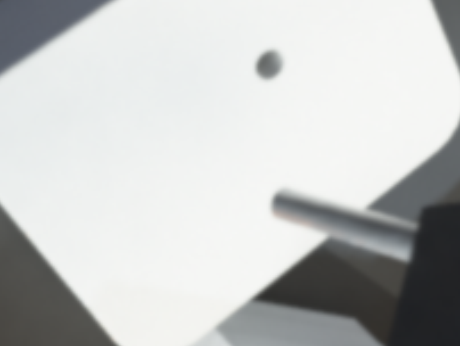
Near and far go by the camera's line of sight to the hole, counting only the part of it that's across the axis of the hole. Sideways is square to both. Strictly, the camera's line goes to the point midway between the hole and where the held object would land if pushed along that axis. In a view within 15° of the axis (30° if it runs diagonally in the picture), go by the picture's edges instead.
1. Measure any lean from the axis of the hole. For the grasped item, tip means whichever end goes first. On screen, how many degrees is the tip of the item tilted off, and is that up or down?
19°, down

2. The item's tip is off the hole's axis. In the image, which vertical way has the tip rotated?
Down

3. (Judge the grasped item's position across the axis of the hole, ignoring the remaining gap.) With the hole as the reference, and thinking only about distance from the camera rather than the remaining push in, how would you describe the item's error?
Closer to the camera than the target

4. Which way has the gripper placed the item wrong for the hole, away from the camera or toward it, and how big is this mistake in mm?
Toward the camera, 2 mm.

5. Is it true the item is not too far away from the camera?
Yes

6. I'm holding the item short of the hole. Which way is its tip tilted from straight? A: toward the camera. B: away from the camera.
A

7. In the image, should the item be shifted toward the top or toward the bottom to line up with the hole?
Toward the top

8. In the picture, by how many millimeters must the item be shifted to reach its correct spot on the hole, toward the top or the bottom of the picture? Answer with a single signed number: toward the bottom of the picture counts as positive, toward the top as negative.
-13 mm

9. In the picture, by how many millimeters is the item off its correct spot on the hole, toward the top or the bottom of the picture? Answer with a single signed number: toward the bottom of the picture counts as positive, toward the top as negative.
+13 mm
